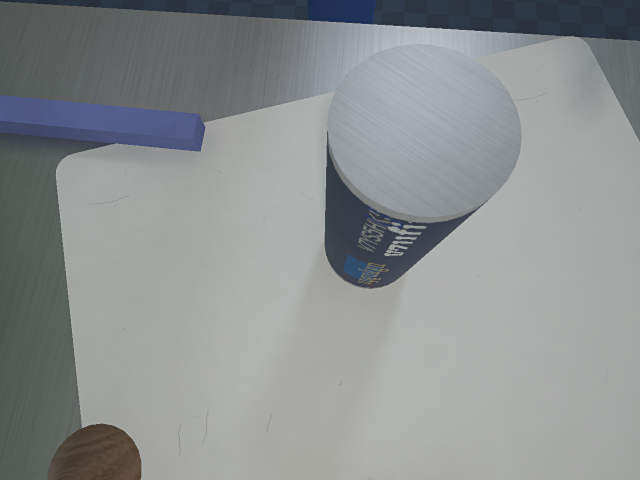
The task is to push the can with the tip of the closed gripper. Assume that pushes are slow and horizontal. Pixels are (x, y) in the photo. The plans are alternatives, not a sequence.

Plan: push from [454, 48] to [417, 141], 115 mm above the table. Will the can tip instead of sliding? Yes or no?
Yes

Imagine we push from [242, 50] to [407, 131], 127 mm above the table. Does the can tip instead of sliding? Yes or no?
Yes
